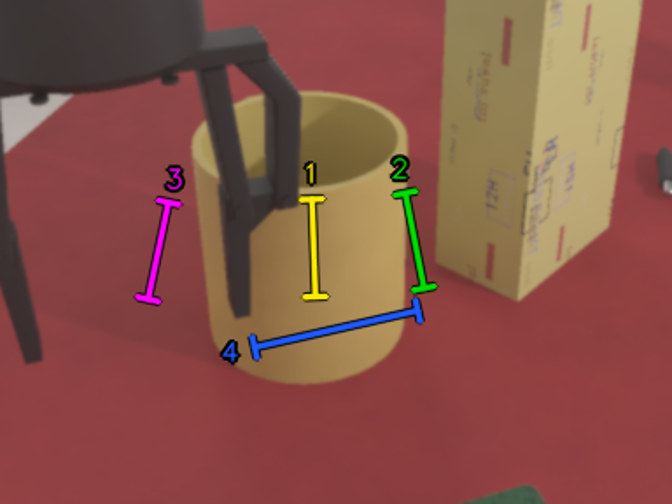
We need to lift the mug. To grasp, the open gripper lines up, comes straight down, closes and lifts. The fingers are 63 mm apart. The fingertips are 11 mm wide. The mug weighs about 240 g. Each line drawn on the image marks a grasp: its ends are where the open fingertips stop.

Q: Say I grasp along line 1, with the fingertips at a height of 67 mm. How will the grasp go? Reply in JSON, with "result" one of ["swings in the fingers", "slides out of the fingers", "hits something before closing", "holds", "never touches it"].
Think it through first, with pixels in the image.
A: Open fingertips: (312, 199) and (315, 296)
Way in: clear.
The fingers overlap it by 22 mm from their tips.
Width at the pads: 3 mm
Once gripped, the pads press on it head-on.
Weight: about 240 g
Center of mass: (300, 239), 46 mm horizontally from the middle of where it's gripped
The pads can hold that.
Answer: {"result": "holds"}
